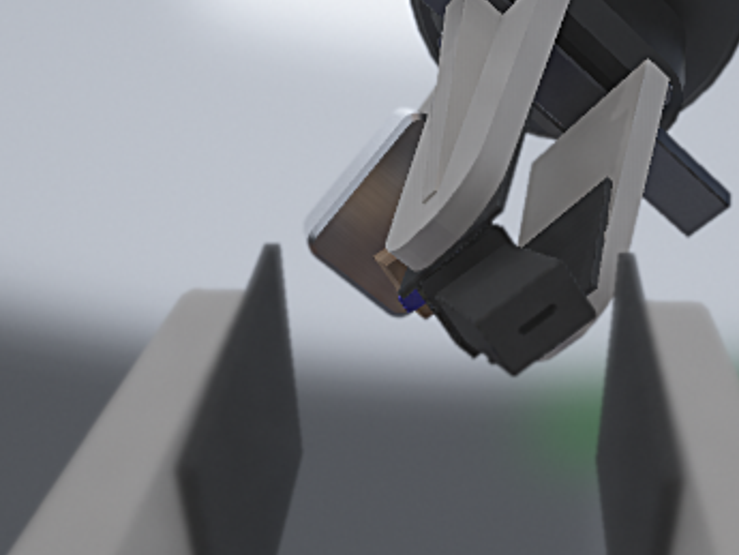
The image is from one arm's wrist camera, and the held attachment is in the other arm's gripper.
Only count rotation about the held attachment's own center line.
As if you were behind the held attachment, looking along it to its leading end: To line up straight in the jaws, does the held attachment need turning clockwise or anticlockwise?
clockwise

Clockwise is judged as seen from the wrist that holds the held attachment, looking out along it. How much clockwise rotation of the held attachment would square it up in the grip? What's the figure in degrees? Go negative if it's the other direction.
17

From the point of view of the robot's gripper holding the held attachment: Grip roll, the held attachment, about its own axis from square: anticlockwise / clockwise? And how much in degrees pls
anticlockwise, 17°

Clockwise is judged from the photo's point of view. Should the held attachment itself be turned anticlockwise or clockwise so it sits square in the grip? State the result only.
anticlockwise
